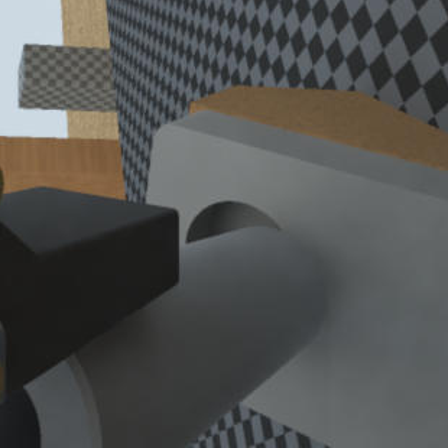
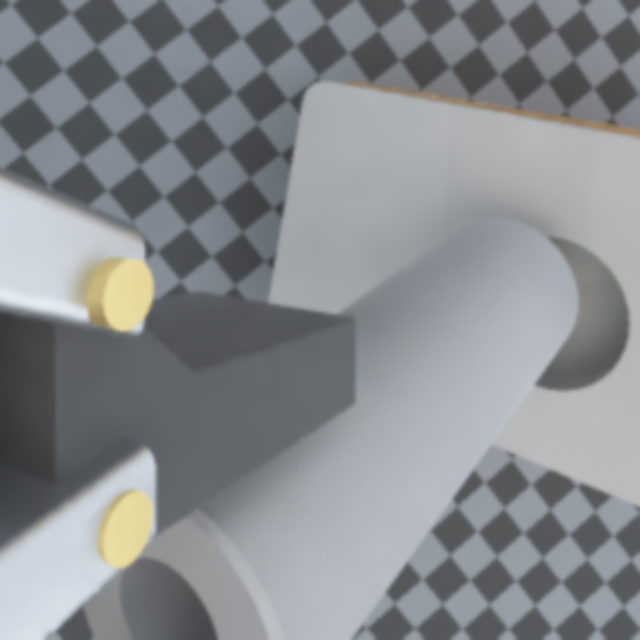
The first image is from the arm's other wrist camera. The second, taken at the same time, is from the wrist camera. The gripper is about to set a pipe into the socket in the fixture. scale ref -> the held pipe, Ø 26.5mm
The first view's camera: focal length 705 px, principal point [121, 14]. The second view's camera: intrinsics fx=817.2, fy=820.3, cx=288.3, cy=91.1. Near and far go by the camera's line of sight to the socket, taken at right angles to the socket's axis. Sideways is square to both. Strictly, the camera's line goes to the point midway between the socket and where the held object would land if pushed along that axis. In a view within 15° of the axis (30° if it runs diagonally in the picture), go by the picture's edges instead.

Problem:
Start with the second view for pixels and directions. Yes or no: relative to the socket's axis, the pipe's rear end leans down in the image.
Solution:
Yes

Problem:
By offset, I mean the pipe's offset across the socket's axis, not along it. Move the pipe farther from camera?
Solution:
No

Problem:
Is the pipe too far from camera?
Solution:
Yes

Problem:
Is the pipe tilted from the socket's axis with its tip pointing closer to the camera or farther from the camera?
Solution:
Closer

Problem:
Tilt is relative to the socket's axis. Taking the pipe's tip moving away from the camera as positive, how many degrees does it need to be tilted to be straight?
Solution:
8°

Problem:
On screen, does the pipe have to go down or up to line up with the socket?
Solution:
Down
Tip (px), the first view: [264, 290]
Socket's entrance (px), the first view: [238, 260]
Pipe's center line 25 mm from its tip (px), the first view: [218, 314]
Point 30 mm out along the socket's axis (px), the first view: [176, 317]
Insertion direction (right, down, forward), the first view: [0.53, -0.06, 0.84]
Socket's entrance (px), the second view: [549, 312]
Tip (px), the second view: [502, 288]
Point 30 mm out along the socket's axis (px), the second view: [490, 346]
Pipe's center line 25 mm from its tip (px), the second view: [444, 345]
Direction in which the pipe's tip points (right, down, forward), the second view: [0.56, -0.16, 0.81]
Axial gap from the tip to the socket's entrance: 3.8 mm
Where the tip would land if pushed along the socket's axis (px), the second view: [509, 285]
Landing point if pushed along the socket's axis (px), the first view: [270, 283]
